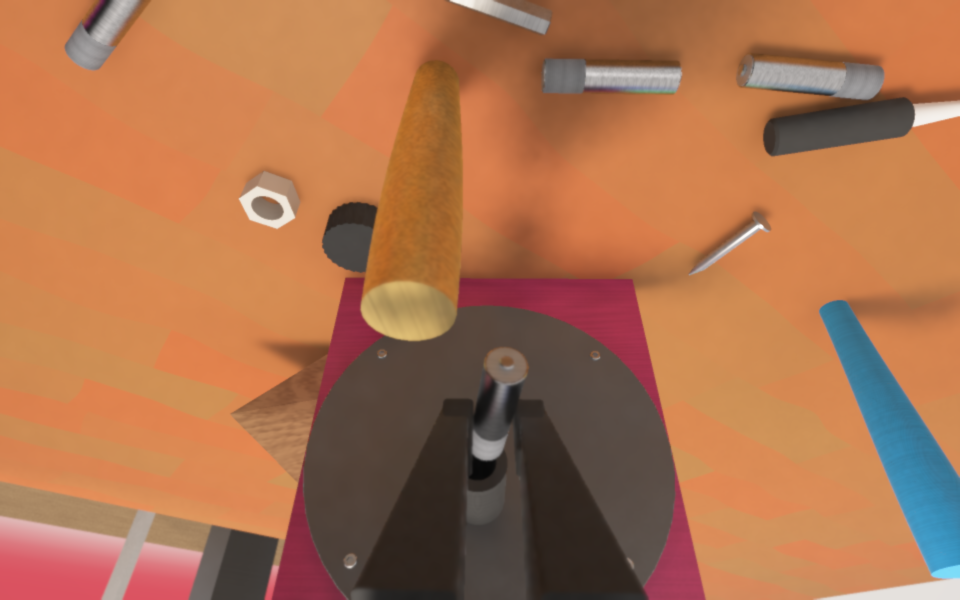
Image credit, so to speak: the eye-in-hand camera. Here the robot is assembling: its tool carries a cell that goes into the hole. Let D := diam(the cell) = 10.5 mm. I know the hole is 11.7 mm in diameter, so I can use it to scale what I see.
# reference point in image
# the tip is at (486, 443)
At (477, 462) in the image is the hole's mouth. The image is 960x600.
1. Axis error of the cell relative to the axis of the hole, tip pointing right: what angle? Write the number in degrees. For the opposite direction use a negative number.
-6.0

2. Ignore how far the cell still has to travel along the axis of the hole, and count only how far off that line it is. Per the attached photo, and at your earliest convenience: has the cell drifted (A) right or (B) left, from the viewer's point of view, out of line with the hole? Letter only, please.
A

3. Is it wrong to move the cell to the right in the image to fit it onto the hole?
Yes

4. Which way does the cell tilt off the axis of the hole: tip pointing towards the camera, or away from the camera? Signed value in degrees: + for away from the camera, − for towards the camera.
0.4

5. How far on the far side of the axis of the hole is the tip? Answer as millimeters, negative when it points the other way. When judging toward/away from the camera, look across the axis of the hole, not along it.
1.4
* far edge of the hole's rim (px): (477, 444)
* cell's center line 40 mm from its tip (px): (504, 373)
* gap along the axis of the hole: 10.3 mm
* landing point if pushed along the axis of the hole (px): (485, 458)
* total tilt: 6.0°
